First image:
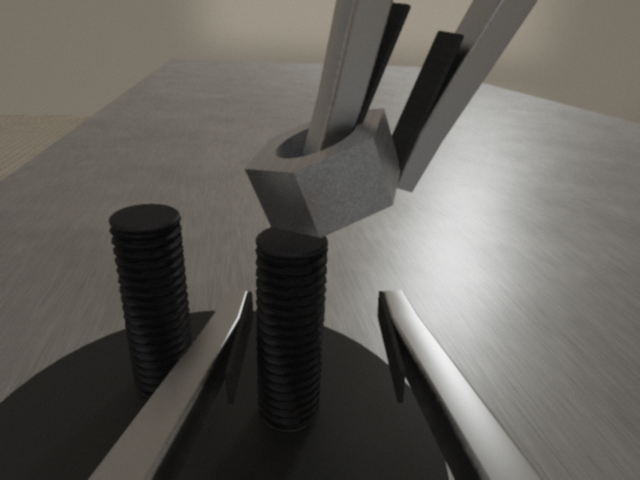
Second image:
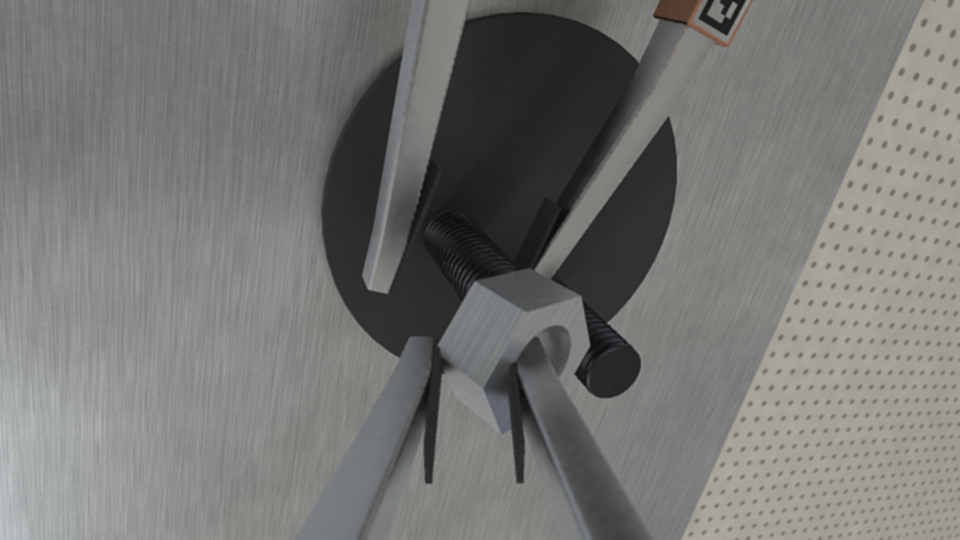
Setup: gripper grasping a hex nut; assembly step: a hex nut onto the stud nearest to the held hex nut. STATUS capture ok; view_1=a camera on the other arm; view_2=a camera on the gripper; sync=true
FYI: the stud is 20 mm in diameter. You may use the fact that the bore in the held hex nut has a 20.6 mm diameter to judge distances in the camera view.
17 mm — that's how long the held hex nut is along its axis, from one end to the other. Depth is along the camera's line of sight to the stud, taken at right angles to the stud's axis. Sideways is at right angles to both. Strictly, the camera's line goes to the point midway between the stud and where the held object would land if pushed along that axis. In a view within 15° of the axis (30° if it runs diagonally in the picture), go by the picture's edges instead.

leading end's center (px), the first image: (337,198)
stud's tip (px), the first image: (292,238)
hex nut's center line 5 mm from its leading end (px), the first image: (330,181)
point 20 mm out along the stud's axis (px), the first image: (293,164)
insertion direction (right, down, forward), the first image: [-0.04, 0.90, 0.43]
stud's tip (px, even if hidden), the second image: (515,314)
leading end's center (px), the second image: (491,332)
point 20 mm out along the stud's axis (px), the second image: (546,353)
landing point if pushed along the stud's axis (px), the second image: (476,311)
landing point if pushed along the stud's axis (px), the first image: (334,237)

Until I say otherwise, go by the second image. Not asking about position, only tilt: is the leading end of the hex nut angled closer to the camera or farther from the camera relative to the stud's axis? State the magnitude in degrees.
closer, 15.7 degrees

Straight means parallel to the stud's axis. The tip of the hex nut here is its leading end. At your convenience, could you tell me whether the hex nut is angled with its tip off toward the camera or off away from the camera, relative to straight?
Toward

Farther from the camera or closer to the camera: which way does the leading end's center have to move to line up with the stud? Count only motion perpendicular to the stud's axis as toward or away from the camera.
farther

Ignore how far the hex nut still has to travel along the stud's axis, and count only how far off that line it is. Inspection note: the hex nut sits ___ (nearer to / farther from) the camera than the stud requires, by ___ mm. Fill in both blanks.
Nearer to, 8.5 mm

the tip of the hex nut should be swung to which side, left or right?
right

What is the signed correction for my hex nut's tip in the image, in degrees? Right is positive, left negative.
16.0°
